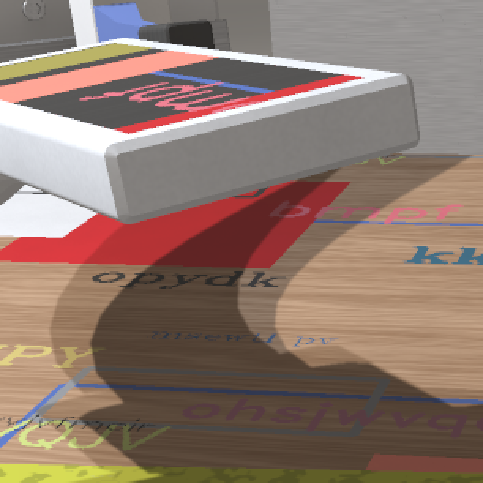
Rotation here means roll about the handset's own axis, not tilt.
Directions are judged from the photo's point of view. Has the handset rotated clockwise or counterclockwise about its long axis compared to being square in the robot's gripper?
Counterclockwise
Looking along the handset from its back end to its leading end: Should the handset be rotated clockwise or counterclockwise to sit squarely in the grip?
Counterclockwise
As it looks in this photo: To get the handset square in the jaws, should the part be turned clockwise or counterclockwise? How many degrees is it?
Clockwise, 4°
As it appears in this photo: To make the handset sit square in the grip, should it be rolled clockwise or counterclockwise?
Clockwise
